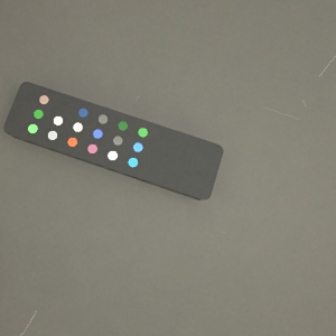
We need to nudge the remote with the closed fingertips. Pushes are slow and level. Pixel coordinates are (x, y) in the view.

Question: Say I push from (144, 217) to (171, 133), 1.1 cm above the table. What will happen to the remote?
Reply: It slides, and turns counterclockwise by about 30° (seen from above).
